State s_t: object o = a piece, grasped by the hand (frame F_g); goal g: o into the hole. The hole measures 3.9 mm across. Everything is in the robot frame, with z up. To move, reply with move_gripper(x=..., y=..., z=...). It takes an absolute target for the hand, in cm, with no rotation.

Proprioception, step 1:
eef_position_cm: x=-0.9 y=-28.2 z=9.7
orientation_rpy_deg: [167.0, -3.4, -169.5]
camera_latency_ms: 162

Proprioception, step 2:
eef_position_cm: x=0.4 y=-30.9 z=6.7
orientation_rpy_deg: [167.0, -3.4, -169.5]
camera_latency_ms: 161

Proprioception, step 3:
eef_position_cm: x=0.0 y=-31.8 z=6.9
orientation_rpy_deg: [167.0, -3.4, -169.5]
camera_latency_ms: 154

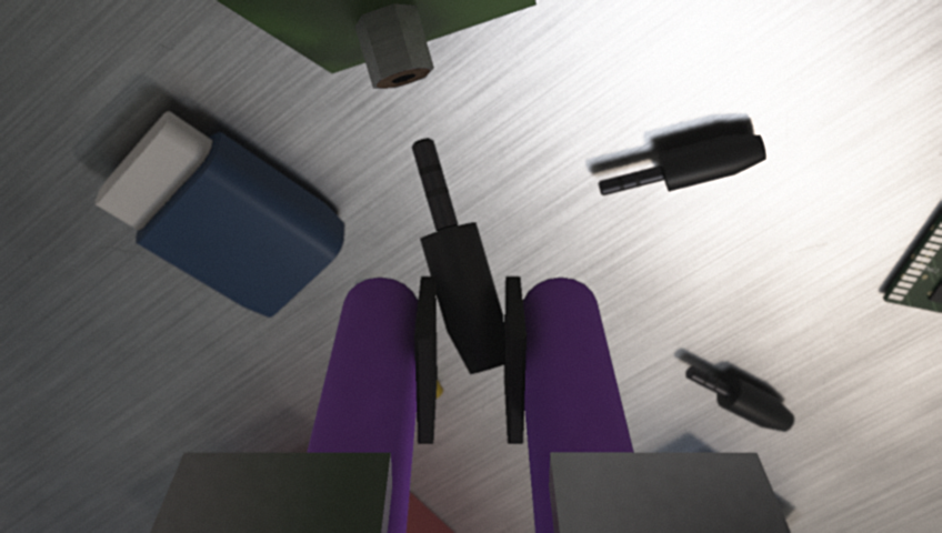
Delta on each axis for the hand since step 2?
x=-0.4 y=-0.9 z=0.2
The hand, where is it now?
x=0.0 y=-31.8 z=6.9
